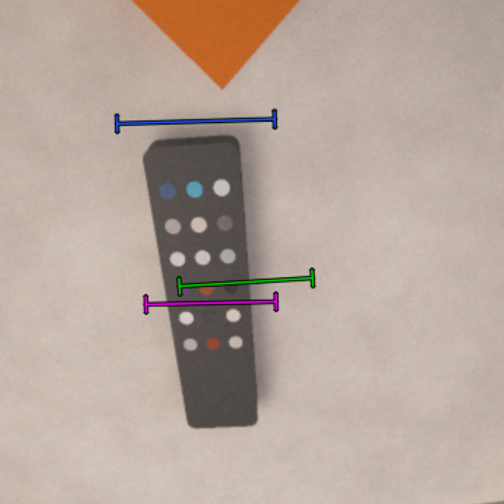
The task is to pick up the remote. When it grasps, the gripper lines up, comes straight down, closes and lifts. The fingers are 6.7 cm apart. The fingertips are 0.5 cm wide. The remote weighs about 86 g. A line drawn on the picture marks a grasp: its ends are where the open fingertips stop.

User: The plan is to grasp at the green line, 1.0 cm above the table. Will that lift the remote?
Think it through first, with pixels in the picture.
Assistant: Open fingertips: (179, 286) and (312, 278)
Way in: a finger hits the remote at (164, 286).
Answer: No
